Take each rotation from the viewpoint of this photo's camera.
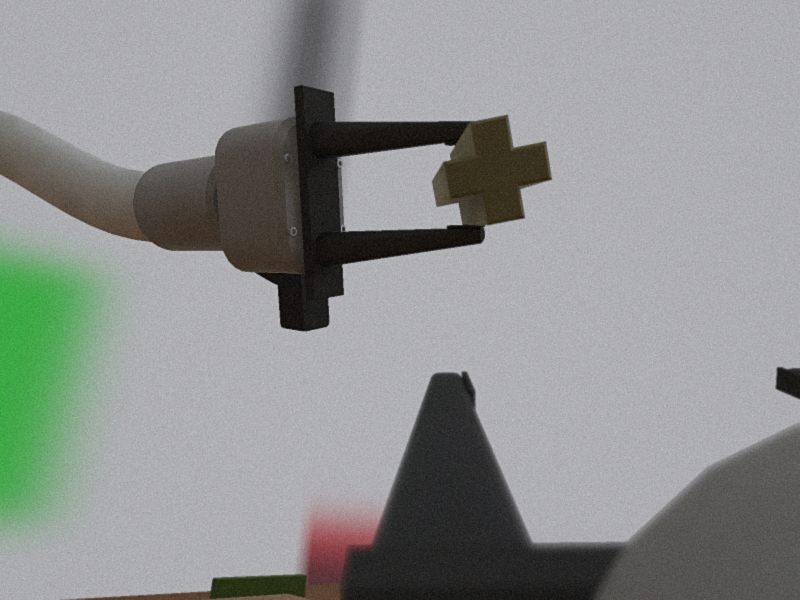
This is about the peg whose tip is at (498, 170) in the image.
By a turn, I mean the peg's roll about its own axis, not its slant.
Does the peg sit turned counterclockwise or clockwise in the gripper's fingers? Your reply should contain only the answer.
Counterclockwise
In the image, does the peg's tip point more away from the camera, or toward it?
Toward
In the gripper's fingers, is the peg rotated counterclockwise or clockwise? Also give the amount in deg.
Counterclockwise, 9 degrees
